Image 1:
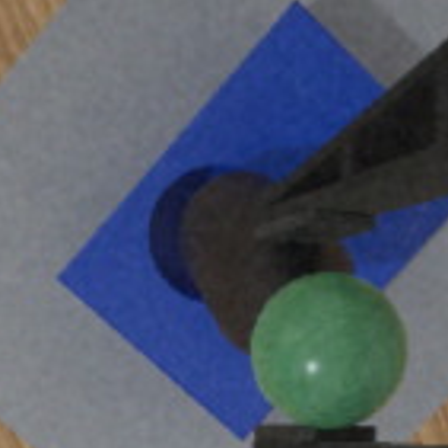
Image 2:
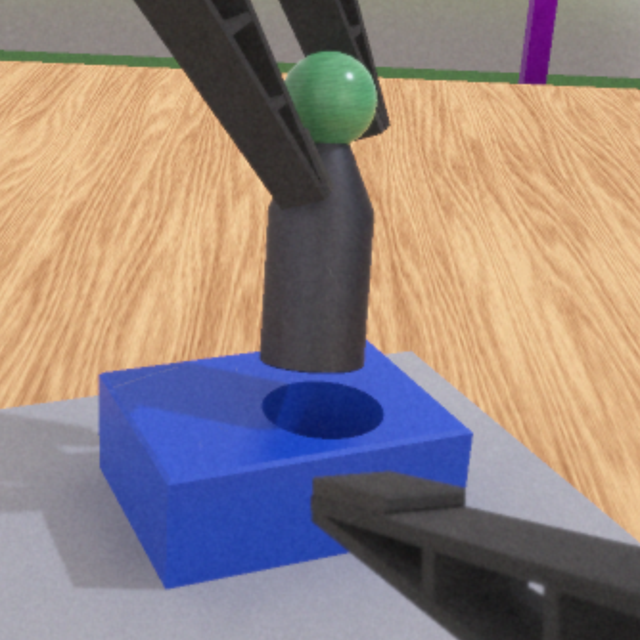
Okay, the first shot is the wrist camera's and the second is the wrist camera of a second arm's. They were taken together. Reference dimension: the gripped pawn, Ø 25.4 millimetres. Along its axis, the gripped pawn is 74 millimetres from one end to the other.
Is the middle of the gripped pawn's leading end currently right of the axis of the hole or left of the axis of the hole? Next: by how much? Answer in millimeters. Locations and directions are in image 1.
Right, 3.4 mm
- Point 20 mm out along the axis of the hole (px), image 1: x=226, y=239
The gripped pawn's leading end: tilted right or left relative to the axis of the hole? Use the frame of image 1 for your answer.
Left
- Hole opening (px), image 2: x=322, y=408
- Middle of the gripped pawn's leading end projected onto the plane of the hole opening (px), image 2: x=308, y=407
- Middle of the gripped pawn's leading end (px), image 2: x=311, y=363
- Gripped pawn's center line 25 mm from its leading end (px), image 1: x=267, y=270
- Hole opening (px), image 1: x=216, y=235
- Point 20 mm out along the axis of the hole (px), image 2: x=328, y=335
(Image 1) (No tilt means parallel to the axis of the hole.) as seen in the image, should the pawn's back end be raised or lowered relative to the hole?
it should be raised.
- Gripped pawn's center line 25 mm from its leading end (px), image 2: x=317, y=261
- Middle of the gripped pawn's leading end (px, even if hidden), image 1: x=238, y=232
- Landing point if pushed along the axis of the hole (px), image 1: x=232, y=231
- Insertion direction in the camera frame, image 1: [-0.04, -0.21, 0.98]
